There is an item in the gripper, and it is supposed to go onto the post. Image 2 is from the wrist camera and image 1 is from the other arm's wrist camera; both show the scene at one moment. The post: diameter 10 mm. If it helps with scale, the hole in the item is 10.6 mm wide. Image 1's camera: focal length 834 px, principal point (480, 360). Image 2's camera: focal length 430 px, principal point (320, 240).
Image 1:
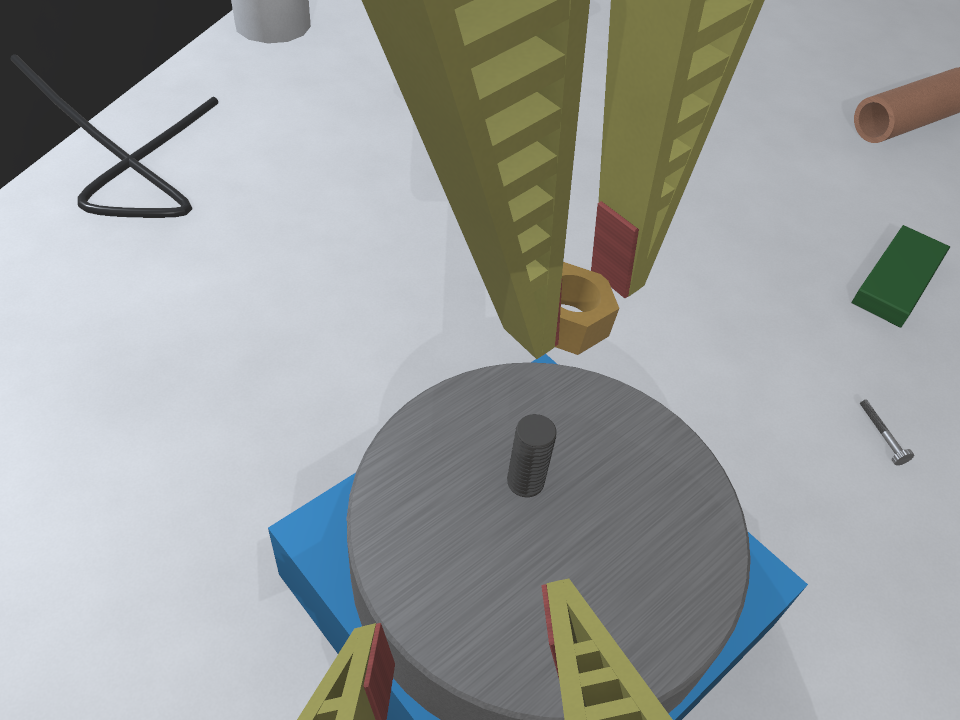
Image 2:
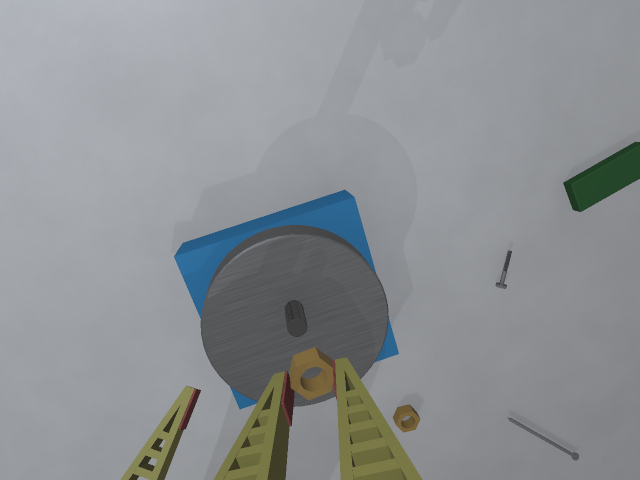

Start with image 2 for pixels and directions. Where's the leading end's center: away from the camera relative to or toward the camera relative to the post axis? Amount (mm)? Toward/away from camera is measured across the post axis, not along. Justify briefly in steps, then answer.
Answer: Image 2: leading end at (310, 367), post at (297, 328)
Image 1: leading end at (566, 322), post at (536, 429)
Let g be the gap along the axis, d the offset away from image 2's camera, and s the offset to the right in image 2
s ≈ 2.1 mm
In image 2 it looks 16.0 mm out along the axis: 0.46 g + 0.89 d - 0.01 s = 16.0
In image 1 it looks 22.8 mm out along the axis: 0.6 g - 0.57 d + 0.57 s = 22.8
Solving: g = 35.6 mm, d = -0.4 mm
So: toward, 0.4 mm

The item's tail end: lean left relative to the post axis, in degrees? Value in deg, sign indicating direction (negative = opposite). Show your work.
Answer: Leading end at (310, 367)
10 mm back along its center line: (314, 381)
If it were straight, that would be at (313, 381)
The difference has a component of 1.6 px right
At about 2.66 px/mm, that's 1.6 / 2.66 = 0.6 mm
Its tail end leans asin(0.6 / 10) = 3° that way, so its leading end points left
So: -3

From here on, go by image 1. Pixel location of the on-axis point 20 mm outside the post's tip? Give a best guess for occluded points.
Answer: (548, 376)

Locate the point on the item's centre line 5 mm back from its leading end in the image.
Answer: (571, 305)

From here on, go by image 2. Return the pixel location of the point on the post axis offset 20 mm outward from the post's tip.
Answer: (301, 349)

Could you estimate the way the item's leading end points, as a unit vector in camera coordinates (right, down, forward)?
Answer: [-0.20, -0.27, 0.94]

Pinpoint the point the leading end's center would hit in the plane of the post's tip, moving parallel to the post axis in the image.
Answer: (301, 326)

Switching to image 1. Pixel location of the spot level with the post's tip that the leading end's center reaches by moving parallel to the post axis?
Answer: (543, 425)
